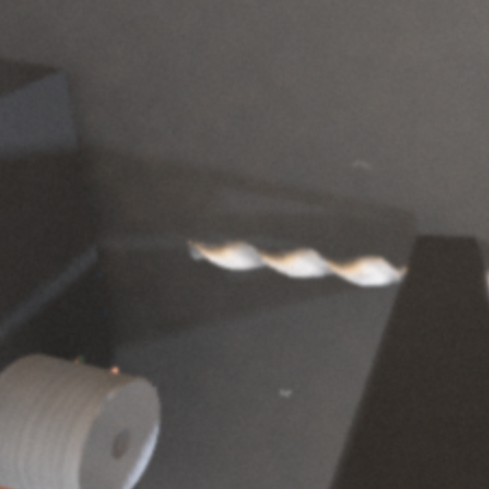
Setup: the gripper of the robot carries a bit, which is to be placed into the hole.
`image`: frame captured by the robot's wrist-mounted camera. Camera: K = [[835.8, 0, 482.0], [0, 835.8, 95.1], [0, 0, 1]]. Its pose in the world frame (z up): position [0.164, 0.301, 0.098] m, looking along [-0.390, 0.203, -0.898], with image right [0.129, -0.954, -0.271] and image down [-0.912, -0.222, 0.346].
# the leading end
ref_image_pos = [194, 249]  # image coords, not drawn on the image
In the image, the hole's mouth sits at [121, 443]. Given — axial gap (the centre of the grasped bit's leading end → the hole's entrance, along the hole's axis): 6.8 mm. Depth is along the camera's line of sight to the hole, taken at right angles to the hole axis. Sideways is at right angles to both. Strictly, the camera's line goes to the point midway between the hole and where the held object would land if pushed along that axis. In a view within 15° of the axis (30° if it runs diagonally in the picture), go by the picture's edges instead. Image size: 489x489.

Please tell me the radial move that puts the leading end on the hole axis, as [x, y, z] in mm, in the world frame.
[-25.7, -3.0, 12.2]

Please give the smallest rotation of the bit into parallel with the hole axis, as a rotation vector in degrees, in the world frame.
[-1, 0, -3]

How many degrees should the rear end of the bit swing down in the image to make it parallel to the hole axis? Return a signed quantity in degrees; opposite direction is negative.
3

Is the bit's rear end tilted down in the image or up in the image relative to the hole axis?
up

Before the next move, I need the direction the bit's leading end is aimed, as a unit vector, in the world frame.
[-0.17, 0.99, 0.02]

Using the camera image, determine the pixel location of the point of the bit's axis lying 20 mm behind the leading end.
[323, 264]

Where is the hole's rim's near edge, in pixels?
[113, 443]

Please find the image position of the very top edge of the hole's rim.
[127, 427]

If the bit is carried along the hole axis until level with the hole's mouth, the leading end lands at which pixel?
[152, 241]
